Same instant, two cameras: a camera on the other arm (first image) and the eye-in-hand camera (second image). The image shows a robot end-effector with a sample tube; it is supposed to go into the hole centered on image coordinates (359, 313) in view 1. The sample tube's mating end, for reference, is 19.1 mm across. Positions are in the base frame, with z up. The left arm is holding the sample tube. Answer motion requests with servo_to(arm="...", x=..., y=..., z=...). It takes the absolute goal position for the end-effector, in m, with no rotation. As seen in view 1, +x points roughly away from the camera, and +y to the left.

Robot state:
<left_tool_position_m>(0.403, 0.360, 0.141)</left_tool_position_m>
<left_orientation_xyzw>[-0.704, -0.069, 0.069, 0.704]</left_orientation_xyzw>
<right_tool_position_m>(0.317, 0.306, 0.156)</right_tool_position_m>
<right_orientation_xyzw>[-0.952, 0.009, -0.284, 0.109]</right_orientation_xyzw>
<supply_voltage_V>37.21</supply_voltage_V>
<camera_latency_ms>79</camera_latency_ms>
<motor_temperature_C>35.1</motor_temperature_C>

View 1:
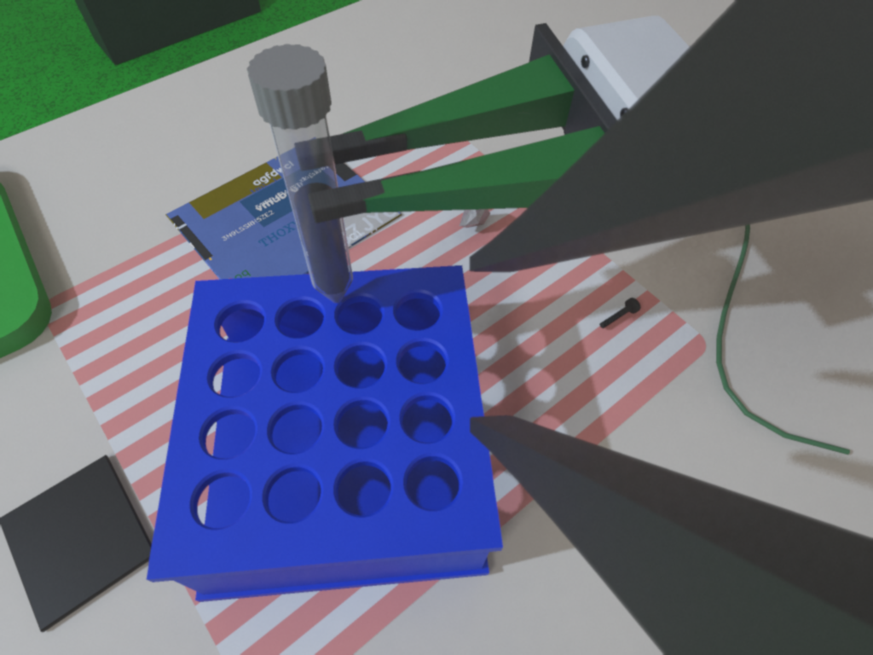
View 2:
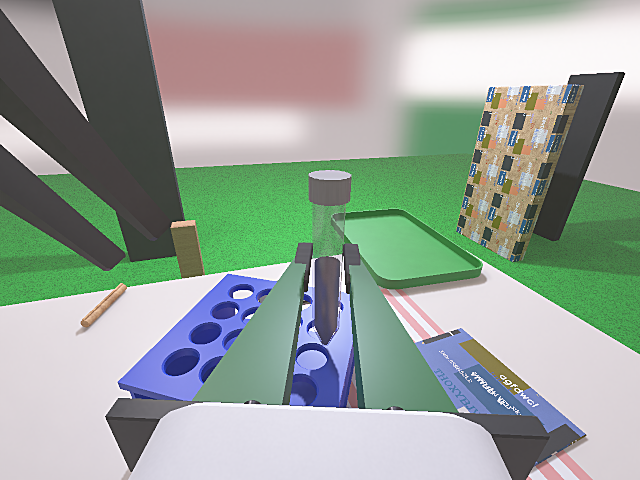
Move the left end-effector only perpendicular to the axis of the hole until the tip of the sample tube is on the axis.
servo_to(arm="left", x=0.396, y=0.350, z=0.141)

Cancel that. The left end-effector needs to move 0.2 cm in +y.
servo_to(arm="left", x=0.403, y=0.362, z=0.141)
